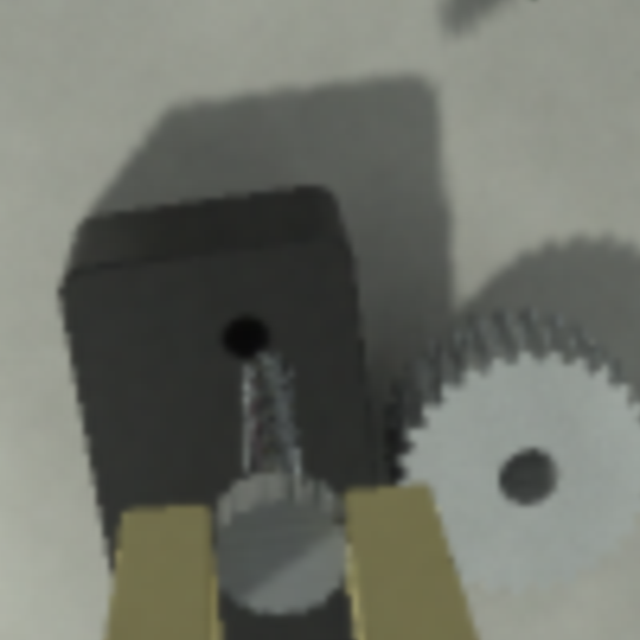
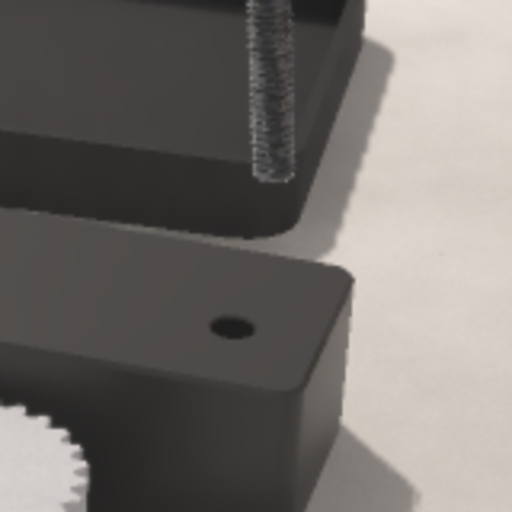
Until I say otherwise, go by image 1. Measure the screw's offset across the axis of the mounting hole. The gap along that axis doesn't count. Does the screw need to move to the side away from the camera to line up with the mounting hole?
Yes
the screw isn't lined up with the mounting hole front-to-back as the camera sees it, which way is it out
forward, toward the camera
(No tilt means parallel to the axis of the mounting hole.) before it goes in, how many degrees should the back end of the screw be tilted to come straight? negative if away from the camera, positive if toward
+6°
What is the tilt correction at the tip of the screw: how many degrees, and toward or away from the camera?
6° away from the camera
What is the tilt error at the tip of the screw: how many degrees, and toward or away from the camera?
6° toward the camera
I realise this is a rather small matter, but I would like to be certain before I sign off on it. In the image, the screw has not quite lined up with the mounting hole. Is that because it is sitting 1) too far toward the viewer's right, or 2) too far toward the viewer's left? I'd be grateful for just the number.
1
